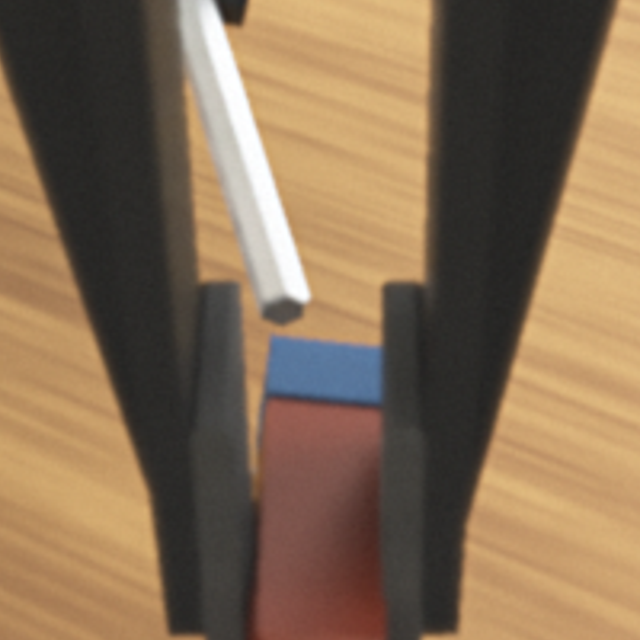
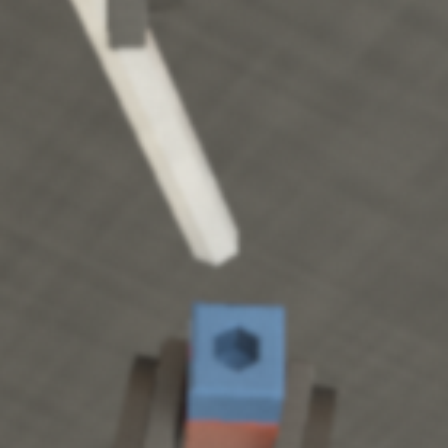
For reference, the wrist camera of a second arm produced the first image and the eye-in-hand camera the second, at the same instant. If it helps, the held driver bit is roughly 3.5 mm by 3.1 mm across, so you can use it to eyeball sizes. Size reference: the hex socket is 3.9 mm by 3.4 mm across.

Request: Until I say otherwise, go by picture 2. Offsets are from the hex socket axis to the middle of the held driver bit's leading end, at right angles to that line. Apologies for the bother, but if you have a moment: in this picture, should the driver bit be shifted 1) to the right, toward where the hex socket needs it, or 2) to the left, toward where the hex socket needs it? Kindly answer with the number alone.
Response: 1

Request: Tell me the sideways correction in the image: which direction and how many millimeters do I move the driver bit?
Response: Right, 2 mm

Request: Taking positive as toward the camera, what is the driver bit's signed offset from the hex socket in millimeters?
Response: -3 mm

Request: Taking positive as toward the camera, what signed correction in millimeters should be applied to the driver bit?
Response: +3 mm

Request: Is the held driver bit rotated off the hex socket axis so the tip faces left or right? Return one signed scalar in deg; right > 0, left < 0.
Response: +14

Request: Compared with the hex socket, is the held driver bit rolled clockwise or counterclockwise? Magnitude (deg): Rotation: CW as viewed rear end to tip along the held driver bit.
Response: 2 degrees counterclockwise

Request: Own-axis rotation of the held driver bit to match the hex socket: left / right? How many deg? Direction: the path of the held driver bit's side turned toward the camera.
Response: 2 degrees left
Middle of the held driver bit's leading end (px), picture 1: [285, 311]
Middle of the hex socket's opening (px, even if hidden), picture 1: [319, 379]
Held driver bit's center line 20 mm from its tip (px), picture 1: [225, 118]
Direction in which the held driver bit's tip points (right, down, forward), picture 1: [0.25, 0.76, -0.60]
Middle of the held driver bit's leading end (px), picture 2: [216, 245]
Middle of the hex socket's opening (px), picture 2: [237, 347]
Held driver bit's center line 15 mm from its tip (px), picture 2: [169, 142]
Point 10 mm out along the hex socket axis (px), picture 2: [243, 287]
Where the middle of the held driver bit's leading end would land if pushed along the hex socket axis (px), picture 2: [211, 304]
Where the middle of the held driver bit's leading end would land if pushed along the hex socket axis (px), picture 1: [281, 414]

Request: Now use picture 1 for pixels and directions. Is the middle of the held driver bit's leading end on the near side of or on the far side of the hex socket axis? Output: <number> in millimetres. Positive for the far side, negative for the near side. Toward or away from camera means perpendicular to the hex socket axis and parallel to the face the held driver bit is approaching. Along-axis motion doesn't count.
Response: +3

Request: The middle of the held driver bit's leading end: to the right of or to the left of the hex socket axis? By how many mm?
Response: 2 mm left

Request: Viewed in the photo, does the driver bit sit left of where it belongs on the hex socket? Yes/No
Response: Yes
